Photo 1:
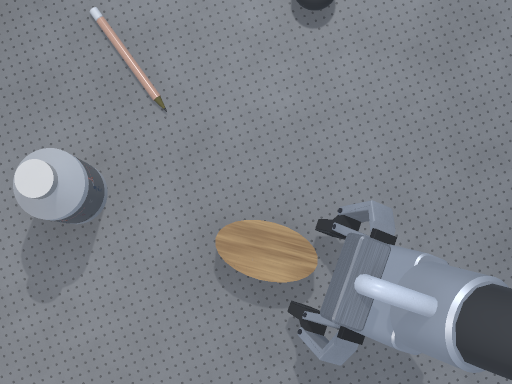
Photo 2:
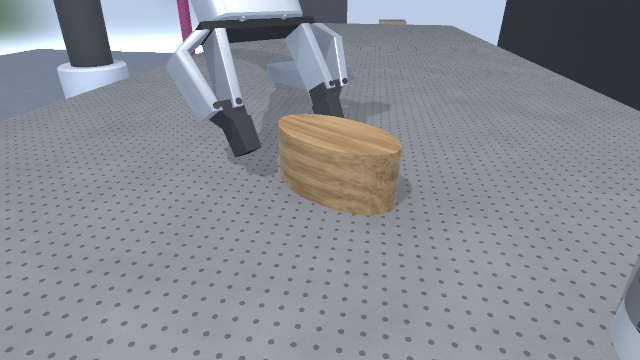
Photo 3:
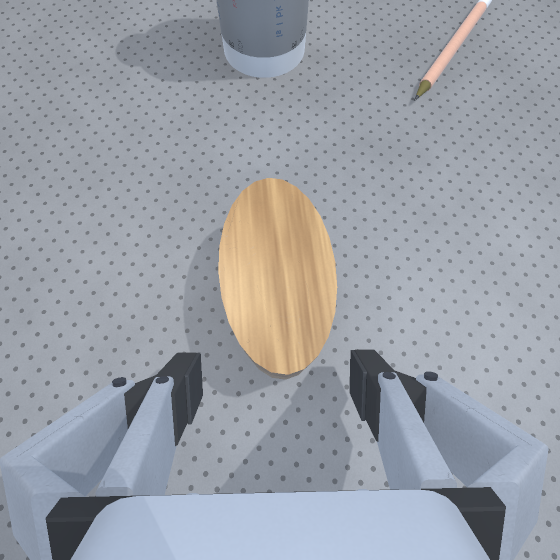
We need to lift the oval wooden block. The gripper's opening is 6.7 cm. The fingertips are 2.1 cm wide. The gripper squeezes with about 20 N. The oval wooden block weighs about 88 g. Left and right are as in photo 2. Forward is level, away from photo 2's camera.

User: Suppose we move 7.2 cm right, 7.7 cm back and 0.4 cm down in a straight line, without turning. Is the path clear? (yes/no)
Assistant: yes
